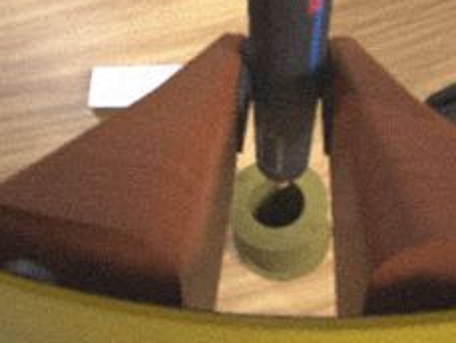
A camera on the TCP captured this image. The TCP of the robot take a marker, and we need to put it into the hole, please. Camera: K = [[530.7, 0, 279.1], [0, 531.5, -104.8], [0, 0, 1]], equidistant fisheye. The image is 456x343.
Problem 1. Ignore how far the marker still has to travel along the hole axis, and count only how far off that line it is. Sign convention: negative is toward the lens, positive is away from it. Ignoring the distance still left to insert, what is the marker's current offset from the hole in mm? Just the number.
1.0
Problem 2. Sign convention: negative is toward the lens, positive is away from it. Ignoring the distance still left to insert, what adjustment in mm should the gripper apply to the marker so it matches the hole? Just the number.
-1.0
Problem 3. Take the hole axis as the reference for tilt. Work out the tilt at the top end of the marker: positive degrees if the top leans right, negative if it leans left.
+3°
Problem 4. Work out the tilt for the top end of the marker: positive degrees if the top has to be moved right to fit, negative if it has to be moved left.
-3°
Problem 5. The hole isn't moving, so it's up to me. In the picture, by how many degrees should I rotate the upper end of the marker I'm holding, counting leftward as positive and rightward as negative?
3°
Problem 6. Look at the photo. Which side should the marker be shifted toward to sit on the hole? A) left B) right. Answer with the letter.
A
